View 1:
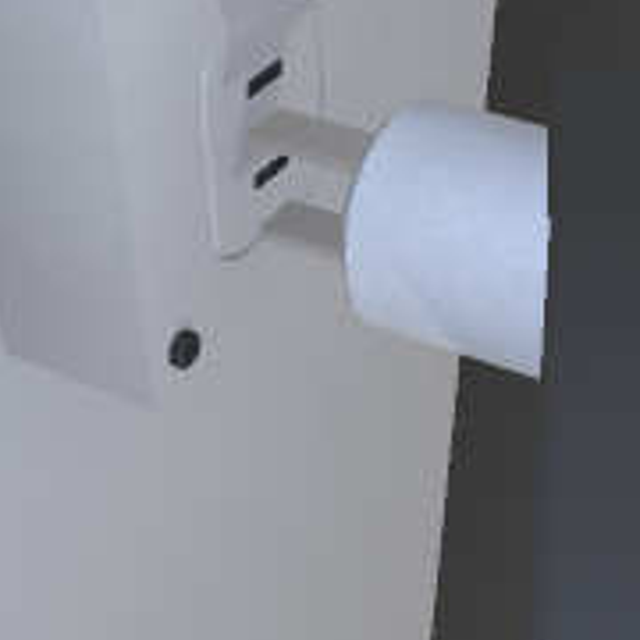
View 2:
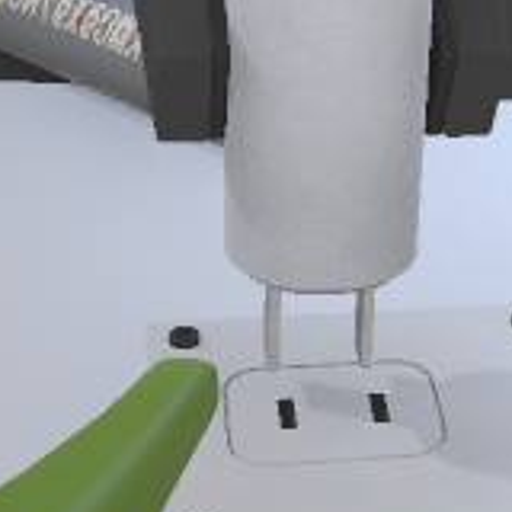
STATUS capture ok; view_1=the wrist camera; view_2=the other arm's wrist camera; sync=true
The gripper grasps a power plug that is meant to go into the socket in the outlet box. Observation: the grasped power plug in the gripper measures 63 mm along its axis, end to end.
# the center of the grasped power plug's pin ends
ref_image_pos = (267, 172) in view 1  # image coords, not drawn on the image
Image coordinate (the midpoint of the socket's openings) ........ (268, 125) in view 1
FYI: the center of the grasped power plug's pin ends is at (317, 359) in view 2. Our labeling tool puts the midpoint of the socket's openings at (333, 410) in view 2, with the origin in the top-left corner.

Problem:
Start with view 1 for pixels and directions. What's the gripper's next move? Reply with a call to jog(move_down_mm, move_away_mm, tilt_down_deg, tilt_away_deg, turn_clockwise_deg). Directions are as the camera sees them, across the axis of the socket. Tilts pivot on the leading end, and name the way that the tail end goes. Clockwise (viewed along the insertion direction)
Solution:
jog(-5.3, 4.3, 1, 1, 2)

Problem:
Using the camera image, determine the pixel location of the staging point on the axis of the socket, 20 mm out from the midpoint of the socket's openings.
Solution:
(416, 169)

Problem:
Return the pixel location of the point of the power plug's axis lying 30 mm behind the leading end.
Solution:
(500, 240)

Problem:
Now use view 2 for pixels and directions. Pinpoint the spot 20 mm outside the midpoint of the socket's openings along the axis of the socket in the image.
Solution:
(333, 286)

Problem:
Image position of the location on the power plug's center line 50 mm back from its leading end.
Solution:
(328, 24)

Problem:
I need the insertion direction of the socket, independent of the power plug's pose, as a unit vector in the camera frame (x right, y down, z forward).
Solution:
[-0.05, 0.85, 0.53]

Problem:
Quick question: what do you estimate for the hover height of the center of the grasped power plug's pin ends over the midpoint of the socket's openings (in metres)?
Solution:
0.004 m

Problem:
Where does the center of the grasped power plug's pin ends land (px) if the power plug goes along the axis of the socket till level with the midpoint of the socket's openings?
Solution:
(317, 384)

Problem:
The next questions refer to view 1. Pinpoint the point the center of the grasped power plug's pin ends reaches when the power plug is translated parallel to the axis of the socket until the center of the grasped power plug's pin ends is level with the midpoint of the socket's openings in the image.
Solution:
(236, 162)
